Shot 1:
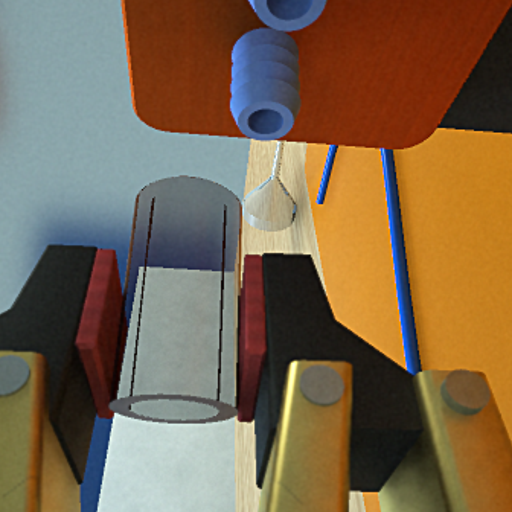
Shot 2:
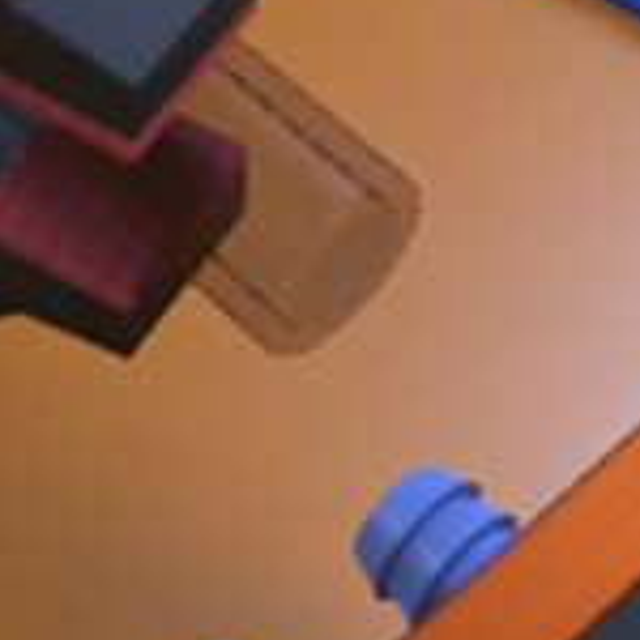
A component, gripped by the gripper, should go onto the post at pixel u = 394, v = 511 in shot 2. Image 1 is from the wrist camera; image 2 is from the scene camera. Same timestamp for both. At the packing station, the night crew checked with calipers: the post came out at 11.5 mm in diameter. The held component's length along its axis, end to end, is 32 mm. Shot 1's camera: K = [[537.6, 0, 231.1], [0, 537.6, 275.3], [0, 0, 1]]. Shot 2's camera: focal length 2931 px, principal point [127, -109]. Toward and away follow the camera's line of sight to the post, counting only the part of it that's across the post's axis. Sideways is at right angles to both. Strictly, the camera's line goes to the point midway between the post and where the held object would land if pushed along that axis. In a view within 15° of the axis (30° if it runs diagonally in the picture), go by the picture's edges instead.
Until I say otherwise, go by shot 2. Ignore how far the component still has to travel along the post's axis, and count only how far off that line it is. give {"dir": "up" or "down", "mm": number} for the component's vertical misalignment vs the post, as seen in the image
{"dir": "up", "mm": 11.0}
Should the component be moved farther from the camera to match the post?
Yes
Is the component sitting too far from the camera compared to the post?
No
